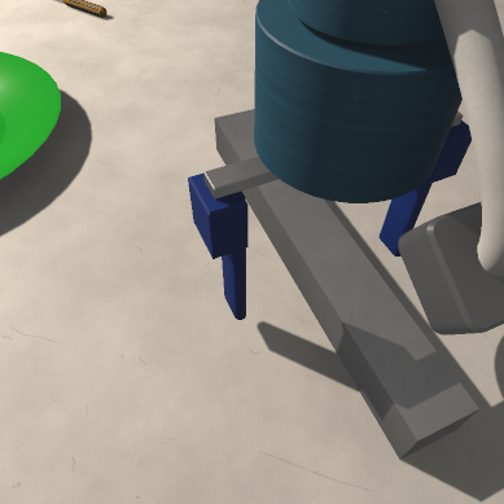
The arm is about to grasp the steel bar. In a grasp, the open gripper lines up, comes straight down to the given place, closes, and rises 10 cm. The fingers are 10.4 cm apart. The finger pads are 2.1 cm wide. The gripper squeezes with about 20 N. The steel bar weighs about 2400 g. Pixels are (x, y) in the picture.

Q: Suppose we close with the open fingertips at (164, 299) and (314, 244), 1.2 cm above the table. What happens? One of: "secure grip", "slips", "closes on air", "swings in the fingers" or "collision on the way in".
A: collision on the way in
